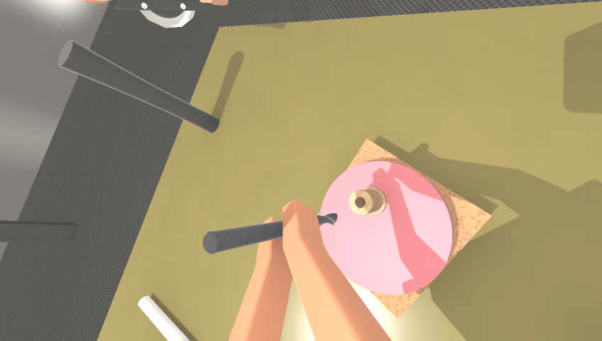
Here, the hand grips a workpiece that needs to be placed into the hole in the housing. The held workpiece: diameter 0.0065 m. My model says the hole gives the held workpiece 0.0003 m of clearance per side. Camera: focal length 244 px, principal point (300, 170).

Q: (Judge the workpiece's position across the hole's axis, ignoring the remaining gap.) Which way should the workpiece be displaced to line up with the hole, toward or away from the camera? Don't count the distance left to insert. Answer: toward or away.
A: toward
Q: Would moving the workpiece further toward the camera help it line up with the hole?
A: Yes
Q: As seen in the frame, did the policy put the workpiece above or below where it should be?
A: Below
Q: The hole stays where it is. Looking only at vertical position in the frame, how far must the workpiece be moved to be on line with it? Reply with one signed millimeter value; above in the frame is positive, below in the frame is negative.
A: +7 mm
